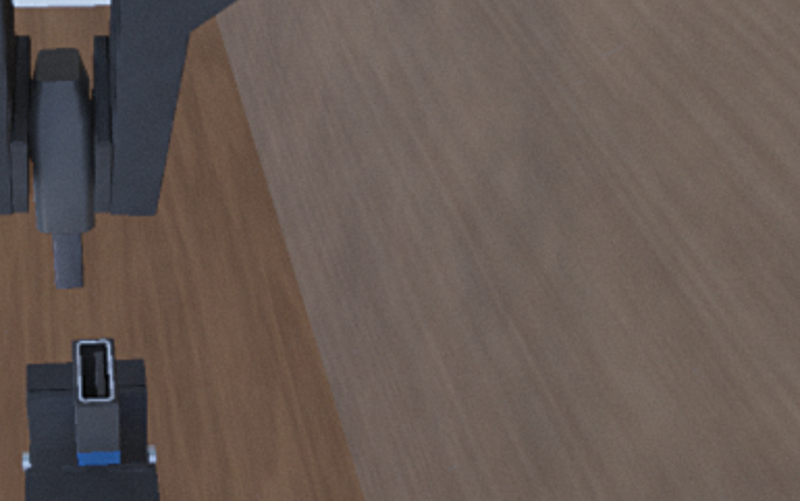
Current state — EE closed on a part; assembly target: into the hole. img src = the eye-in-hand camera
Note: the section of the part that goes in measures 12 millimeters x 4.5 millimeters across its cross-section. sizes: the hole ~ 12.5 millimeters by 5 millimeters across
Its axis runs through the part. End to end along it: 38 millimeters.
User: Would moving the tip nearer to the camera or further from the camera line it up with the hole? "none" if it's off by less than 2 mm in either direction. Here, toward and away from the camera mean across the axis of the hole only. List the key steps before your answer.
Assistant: Tip at (70, 265), hole at (94, 370)
Gap along the axis ≈ 21.0 mm
Pushed straight in, it lands at (74, 350)
Its miss has a component of 21.2 px further from the camera
Scale that way ≈ 4.44 px/mm
Offset = 21.2 / 4.44 = 4.8 mm
=> nearer
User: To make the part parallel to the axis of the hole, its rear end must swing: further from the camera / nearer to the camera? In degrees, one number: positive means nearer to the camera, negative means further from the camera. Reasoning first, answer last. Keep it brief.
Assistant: If it were straight, the part would be seen about 45° from end-on
It's seen about 51° from end-on
Its rear end leans 51 - 45 = 6° further from the camera, so its tip points nearer to the camera
=> 6
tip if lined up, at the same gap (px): (91, 285)
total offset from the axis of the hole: 5.8 mm
